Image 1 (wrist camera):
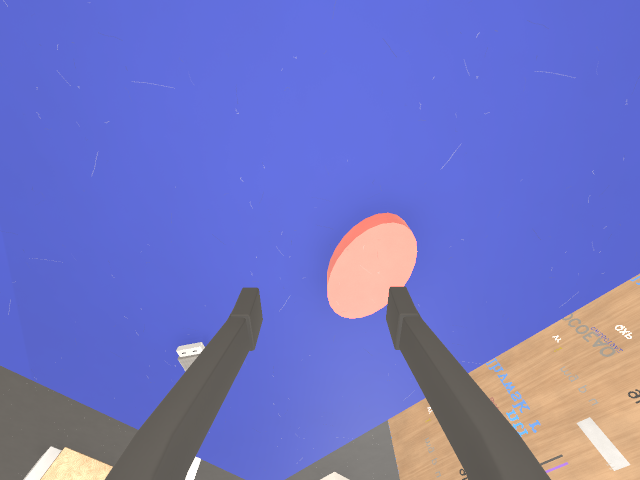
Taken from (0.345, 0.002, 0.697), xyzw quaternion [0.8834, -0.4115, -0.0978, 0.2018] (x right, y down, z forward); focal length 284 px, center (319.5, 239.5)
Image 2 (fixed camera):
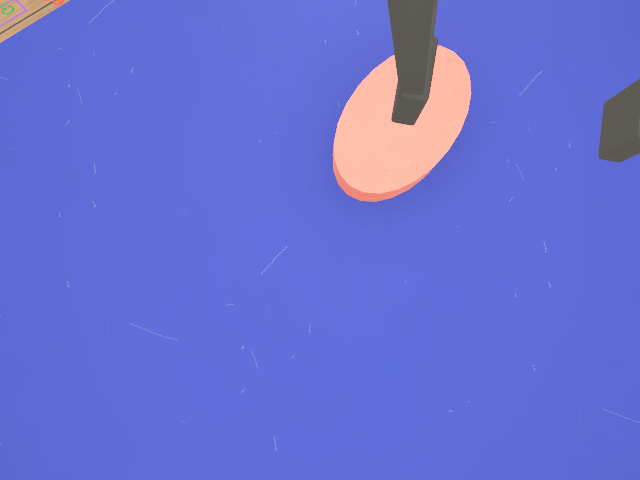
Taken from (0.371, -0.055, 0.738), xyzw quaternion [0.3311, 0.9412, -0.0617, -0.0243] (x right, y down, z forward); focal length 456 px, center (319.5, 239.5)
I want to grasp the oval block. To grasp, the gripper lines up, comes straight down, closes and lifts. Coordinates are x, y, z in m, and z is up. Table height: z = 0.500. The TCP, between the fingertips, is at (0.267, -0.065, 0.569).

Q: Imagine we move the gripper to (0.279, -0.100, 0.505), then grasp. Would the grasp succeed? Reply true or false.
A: true
